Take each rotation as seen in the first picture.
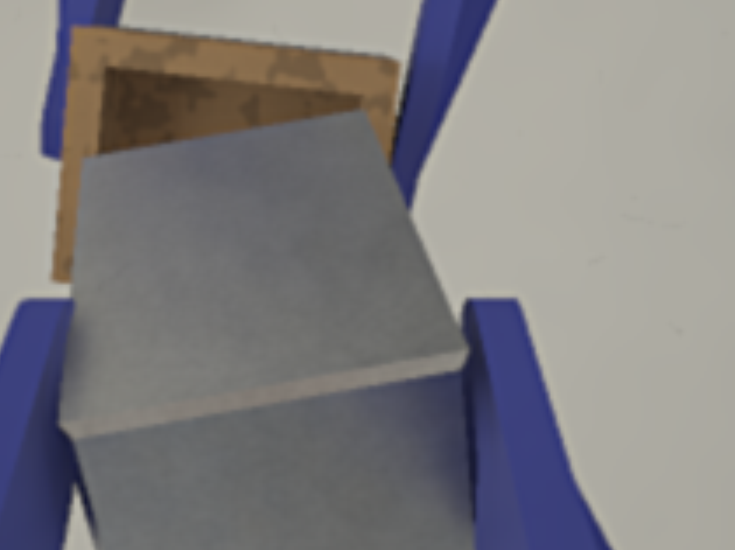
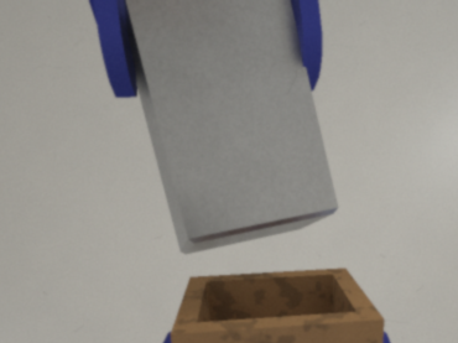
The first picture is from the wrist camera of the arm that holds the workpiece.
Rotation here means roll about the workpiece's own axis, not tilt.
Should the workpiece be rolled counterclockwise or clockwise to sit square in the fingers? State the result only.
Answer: Clockwise
